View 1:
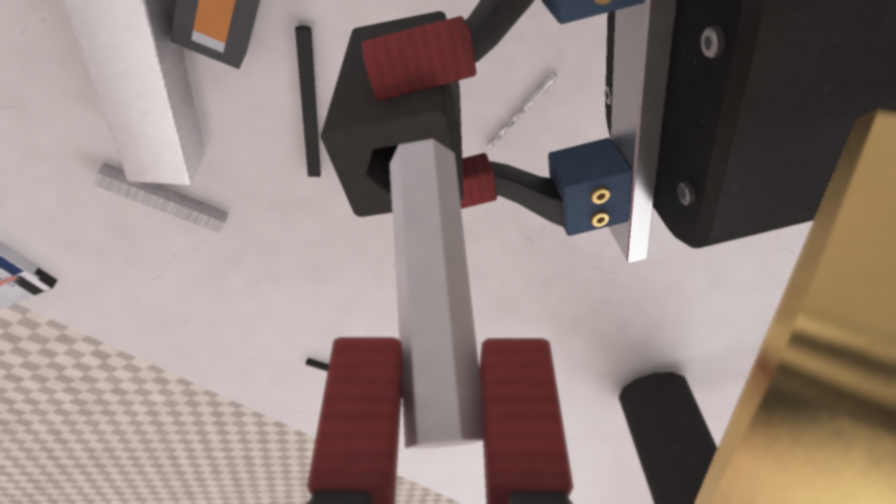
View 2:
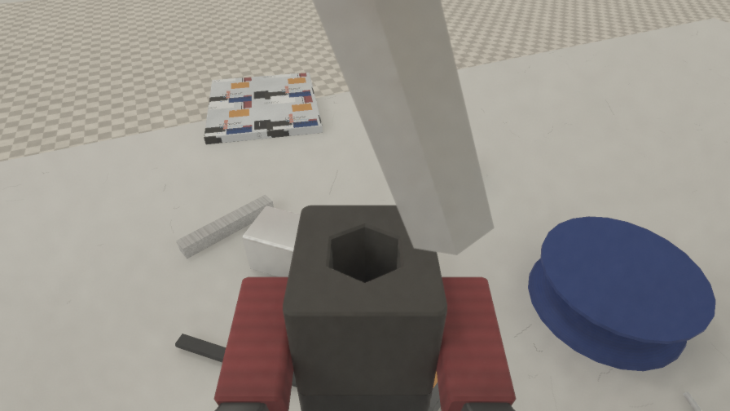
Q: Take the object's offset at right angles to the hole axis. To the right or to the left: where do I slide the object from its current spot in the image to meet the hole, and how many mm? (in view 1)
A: To the left, 5 mm

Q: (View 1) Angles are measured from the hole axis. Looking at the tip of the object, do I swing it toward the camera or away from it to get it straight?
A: Away

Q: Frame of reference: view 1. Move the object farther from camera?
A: Yes

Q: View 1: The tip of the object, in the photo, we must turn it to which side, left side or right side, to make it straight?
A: right

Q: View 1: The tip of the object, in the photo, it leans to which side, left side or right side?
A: left
